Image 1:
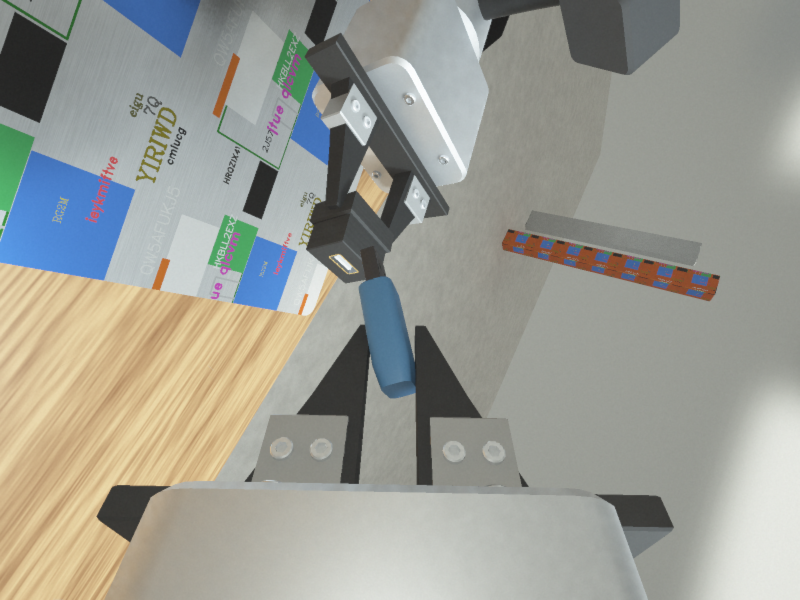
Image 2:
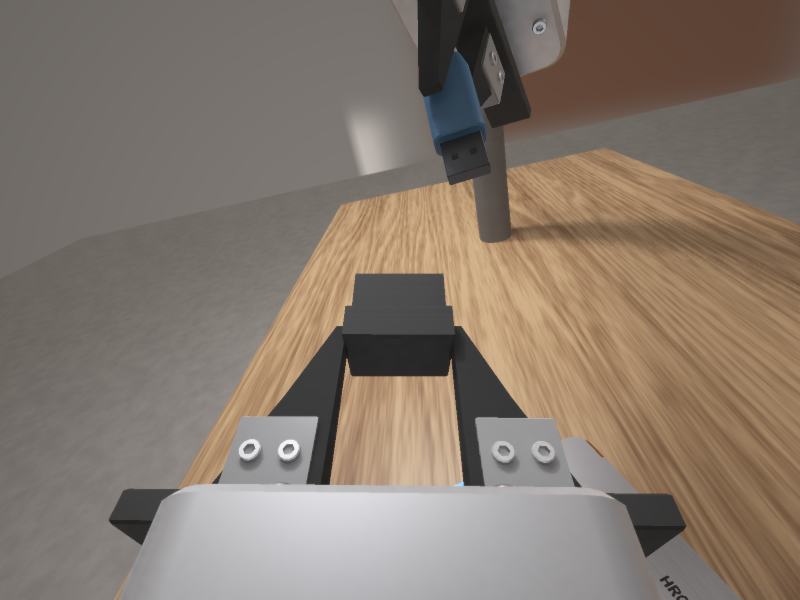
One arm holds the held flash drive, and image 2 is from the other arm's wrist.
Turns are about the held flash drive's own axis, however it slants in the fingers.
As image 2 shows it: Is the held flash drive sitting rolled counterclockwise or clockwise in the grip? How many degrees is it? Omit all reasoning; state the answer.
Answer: Clockwise, 13°
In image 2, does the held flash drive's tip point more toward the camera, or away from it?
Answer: Toward
